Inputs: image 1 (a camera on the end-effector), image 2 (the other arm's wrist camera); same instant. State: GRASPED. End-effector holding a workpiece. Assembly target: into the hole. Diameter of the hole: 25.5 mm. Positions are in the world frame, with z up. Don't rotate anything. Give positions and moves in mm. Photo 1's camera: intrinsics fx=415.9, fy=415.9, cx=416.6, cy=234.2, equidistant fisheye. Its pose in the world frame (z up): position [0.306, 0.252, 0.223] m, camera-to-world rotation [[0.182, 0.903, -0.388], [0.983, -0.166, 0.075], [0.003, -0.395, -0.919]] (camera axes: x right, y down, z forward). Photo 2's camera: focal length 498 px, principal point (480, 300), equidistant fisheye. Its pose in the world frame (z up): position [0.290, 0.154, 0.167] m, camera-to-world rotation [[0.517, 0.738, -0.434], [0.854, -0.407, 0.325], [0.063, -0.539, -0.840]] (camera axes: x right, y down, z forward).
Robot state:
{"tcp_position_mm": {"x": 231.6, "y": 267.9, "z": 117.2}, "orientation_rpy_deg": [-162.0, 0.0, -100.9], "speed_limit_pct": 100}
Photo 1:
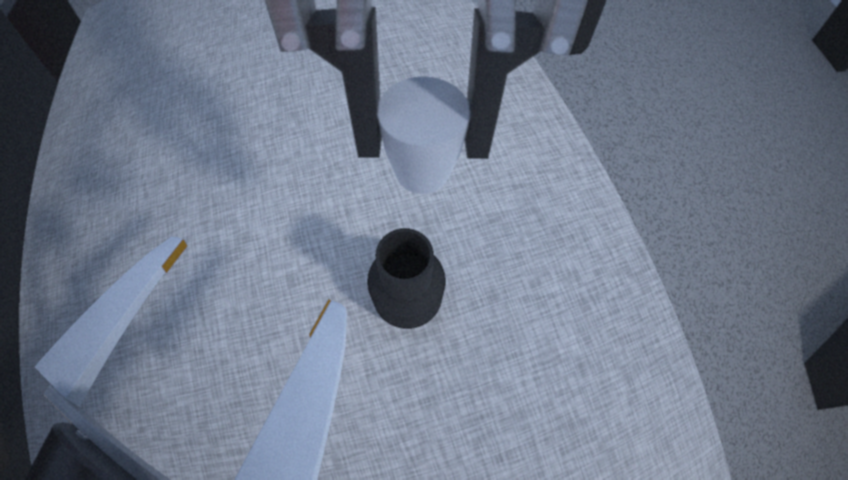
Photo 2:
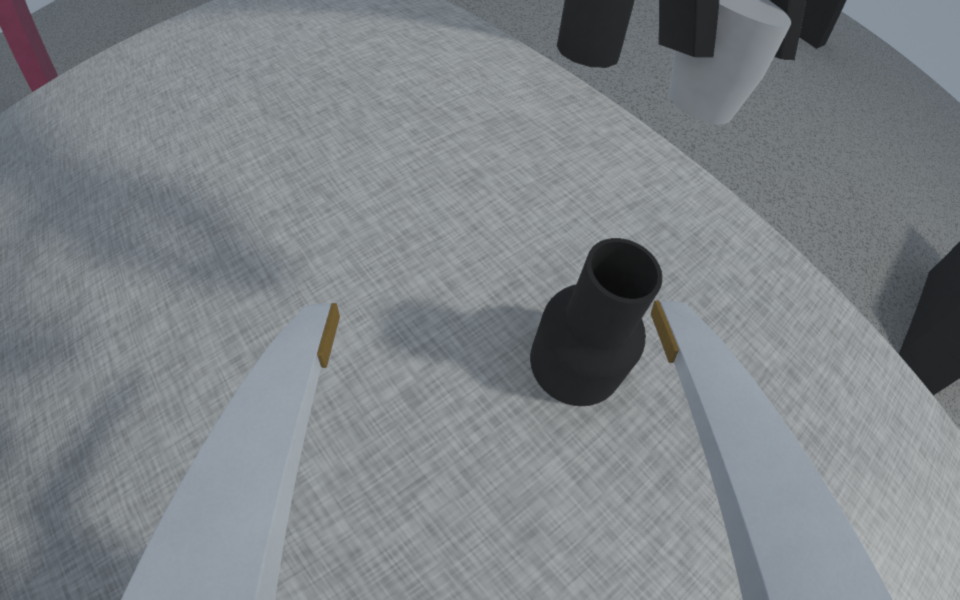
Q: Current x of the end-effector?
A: 231.6 mm

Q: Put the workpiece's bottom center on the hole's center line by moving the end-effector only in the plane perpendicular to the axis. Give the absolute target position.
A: {"x": 236.7, "y": 259.0, "z": 117.2}
